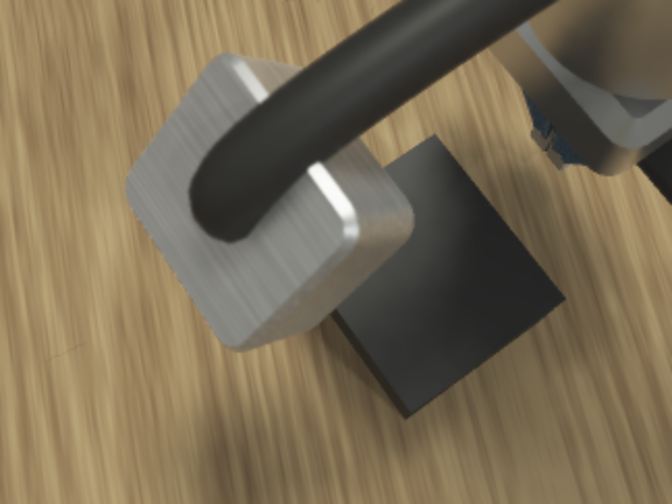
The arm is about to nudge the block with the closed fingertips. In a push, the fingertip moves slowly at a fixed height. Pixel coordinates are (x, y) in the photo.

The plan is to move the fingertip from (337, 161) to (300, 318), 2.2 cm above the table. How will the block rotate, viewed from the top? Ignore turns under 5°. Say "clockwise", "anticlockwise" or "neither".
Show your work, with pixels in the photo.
In the photo, it goes mostly down.
The center of mass is at (419, 282).
The push's line passes left of the center of mass.
Pushing down, left of the center of mass, turns it counterclockwise.
Answer: anticlockwise
